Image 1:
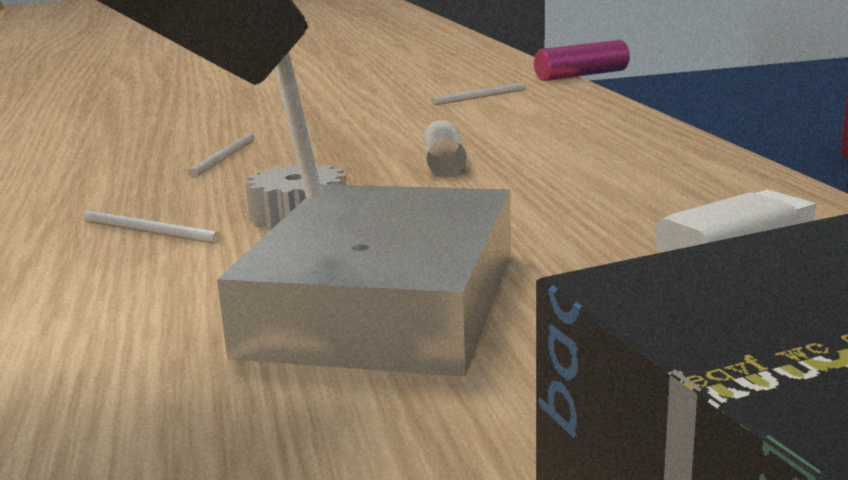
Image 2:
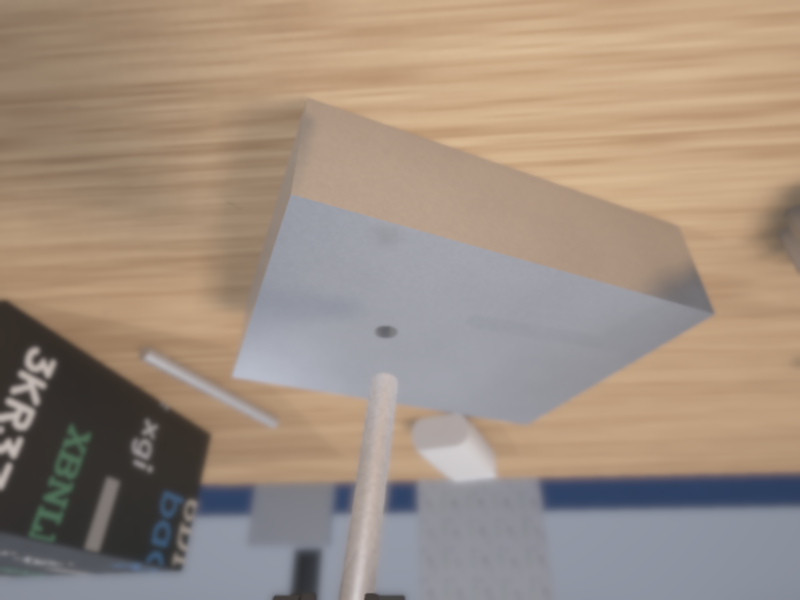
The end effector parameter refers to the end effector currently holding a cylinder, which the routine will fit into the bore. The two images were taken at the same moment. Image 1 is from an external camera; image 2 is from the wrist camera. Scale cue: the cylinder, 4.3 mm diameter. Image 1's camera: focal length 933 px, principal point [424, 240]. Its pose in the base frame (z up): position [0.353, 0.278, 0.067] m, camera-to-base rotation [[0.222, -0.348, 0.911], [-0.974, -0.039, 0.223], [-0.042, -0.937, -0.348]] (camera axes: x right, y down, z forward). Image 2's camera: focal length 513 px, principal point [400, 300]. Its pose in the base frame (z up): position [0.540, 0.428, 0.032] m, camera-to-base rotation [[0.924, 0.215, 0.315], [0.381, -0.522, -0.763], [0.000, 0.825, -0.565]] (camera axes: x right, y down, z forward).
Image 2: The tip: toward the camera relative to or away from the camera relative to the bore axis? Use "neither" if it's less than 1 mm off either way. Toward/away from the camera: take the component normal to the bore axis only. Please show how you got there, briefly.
Image 2: tip at [384, 380], bore at [386, 332]
Image 1: tip at [314, 194], bore at [360, 247]
Let g be the gap along the axis, d the offset away from image 2's camera, and s the offset to the right in image 2
s ≈ -0.1 mm
In image 2 it looks 7.8 mm out along the axis: 0.86 g + 0.51 d = 7.8
In image 1 it looks -10.8 mm across the axis (right is positive): 1.0 d - 0.05 s = -10.8
Solving: g = 15.5 mm, d = -10.8 mm
Answer: toward
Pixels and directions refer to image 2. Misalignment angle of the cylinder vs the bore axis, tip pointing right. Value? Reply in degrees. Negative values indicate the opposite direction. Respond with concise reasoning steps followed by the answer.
Tip at [384, 380]
30 mm back along its center line: [357, 590]
If it were straight, that would be at [380, 597]
The difference has a component of 23.0 px left
At about 8.11 px/mm, that's 23.0 / 8.11 = 2.8 mm
Its rear end leans asin(2.8 / 30) = 5° that way, so its tip points right
Answer: 5
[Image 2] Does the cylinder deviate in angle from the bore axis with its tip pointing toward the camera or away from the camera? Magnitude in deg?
8 degrees away
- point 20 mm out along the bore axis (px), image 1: [355, 173]
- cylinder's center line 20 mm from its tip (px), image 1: [296, 120]
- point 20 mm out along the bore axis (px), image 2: [384, 432]
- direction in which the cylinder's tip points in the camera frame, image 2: [0.09, -0.73, 0.67]
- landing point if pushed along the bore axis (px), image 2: [386, 300]
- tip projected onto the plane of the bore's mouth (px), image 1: [319, 251]
